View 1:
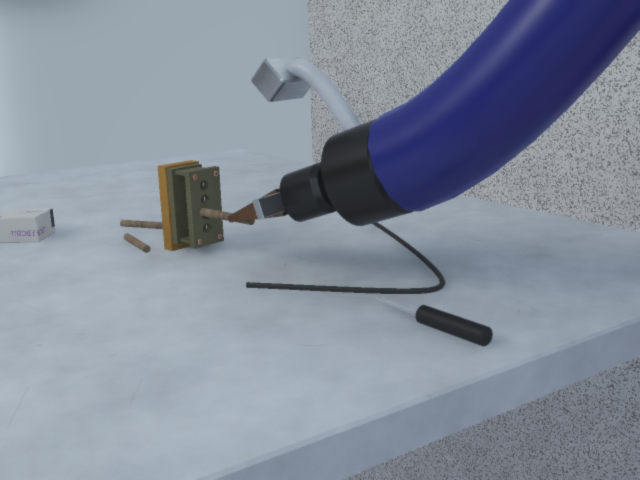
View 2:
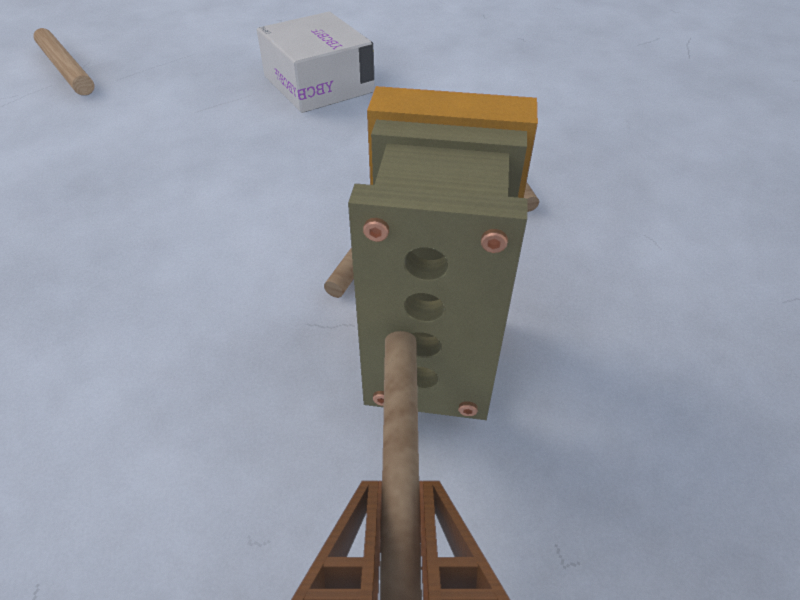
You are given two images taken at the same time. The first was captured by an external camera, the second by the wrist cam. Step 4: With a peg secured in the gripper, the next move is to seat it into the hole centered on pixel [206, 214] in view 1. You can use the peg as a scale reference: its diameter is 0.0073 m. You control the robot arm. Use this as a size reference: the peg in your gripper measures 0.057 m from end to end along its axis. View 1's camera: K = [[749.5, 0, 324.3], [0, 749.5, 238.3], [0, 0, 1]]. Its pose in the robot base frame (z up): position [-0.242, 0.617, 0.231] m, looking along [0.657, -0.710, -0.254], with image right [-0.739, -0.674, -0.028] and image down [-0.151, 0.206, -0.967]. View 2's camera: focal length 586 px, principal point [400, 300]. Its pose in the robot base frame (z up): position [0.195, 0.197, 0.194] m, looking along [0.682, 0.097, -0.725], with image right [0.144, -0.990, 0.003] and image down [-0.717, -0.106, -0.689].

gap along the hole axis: 1.9 mm

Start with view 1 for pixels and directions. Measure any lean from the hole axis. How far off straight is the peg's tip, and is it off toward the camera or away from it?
8°, toward the camera

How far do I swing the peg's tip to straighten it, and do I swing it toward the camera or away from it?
8°, away from the camera
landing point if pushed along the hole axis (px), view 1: [201, 211]
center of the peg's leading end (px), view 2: [400, 340]
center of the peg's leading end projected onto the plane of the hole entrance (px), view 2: [401, 334]

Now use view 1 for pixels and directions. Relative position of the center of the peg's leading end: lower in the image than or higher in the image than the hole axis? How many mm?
higher, 1.4 mm

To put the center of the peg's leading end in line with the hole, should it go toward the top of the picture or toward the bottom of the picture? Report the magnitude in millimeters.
down, 1.4 mm
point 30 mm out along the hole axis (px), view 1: [227, 218]
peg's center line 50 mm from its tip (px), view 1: [246, 219]
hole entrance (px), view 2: [422, 345]
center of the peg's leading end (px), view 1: [202, 211]
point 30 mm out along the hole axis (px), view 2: [404, 458]

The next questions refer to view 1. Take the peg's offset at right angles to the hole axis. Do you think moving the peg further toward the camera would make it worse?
Yes
